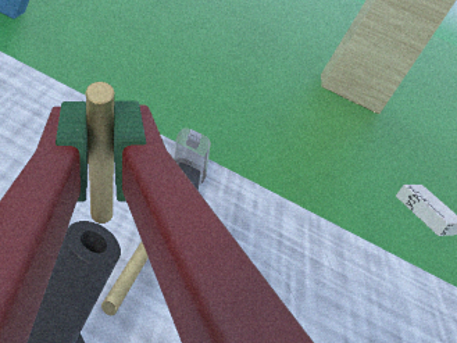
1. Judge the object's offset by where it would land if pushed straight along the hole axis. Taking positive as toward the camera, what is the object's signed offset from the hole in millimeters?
-2.8 mm

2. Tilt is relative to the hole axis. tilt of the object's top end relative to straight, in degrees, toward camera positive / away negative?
+26.4°

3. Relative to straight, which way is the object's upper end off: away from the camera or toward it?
Its upper end is off toward the camera.

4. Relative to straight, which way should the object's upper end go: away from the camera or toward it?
Its upper end should go away from the camera.

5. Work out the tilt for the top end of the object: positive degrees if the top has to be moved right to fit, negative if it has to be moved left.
+13.1°

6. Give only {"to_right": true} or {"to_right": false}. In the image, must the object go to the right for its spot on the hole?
{"to_right": true}

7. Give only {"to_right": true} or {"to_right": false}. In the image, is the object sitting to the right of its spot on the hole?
{"to_right": false}
